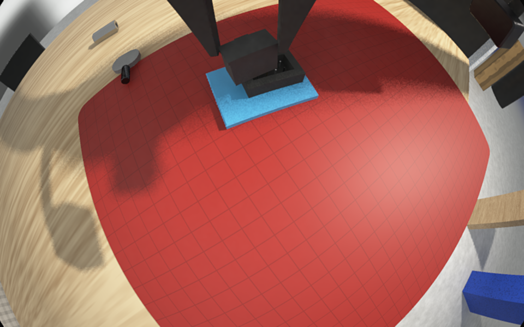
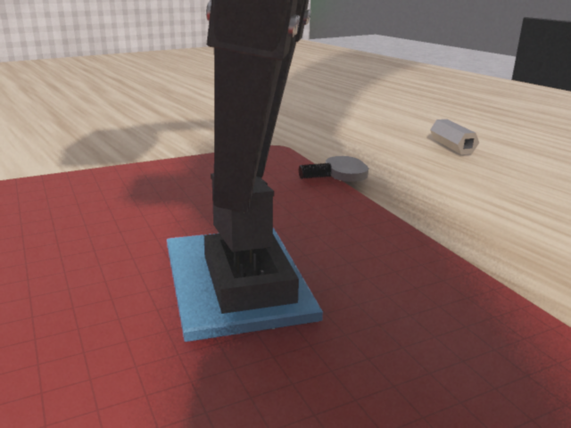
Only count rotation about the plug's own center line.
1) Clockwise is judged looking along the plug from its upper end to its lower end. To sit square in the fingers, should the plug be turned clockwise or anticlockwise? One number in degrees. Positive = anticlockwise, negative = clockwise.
-26.3
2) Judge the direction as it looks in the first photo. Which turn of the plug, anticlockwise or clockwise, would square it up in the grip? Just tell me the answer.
clockwise
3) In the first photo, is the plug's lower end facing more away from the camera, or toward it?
away
